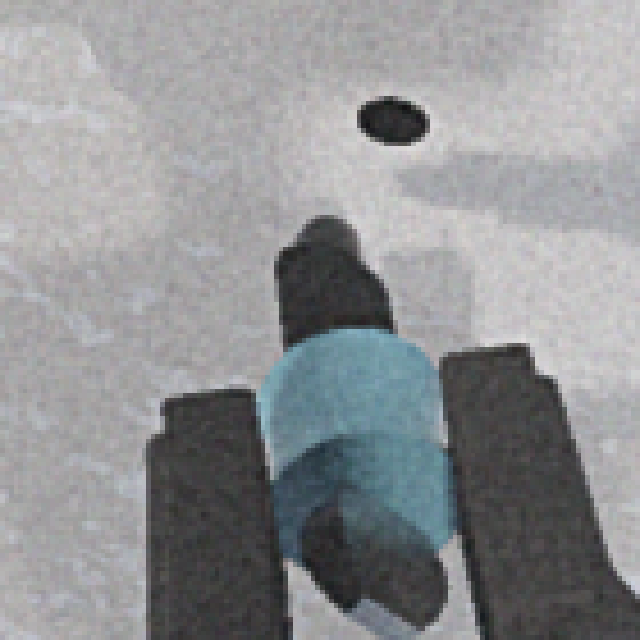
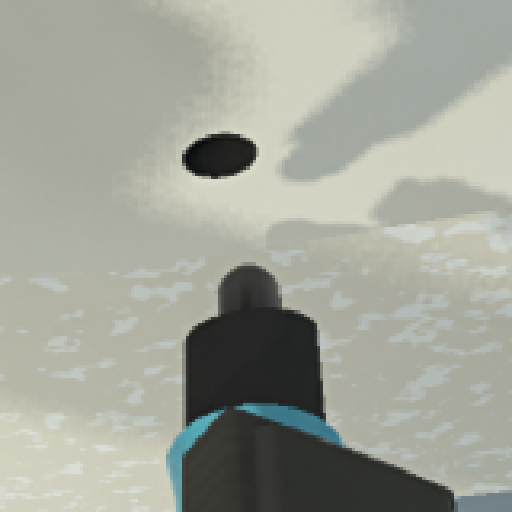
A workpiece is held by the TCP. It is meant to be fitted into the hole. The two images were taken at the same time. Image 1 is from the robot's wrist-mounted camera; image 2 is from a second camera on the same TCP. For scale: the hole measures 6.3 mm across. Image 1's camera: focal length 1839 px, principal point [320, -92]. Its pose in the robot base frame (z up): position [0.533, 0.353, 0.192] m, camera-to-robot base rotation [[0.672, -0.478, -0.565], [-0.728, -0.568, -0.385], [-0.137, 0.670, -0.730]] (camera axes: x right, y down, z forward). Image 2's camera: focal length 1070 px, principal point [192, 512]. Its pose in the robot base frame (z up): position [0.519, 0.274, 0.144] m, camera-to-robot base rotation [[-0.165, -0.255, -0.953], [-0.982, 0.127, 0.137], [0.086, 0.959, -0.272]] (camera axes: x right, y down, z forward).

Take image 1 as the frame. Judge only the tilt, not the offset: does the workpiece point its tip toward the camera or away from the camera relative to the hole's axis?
away
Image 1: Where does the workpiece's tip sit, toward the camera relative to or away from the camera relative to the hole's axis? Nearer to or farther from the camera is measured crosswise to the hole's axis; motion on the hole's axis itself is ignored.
away
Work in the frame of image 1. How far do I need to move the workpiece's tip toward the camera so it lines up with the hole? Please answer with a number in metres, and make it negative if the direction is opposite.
+0.0063
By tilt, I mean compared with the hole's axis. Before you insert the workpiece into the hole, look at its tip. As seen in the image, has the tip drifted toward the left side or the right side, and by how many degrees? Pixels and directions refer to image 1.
The left side, 11 degrees
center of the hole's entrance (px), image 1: [392, 122]
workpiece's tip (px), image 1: [325, 235]
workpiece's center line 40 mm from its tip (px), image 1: [383, 621]
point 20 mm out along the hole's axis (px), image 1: [363, 323]
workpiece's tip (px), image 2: [248, 282]
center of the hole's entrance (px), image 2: [219, 156]
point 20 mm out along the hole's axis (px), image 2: [243, 381]
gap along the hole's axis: 0.0078 m
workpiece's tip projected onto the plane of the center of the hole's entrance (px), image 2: [239, 203]
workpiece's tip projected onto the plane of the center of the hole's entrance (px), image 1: [337, 162]
